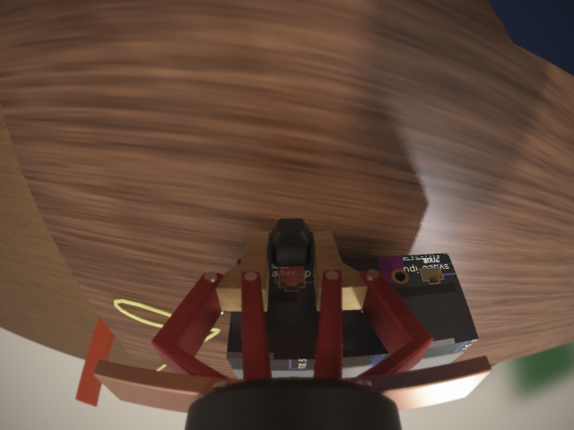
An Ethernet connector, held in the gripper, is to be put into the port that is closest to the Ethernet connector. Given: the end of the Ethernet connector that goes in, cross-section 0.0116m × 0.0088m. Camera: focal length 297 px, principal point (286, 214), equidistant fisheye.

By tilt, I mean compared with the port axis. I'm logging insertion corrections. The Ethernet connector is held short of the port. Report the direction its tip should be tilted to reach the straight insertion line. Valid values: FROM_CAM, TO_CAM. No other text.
FROM_CAM
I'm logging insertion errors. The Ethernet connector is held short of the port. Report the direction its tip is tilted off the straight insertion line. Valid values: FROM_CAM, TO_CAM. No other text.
TO_CAM
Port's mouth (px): (291, 280)
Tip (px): (292, 277)
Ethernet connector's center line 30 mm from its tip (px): (290, 231)
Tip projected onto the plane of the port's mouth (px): (292, 281)
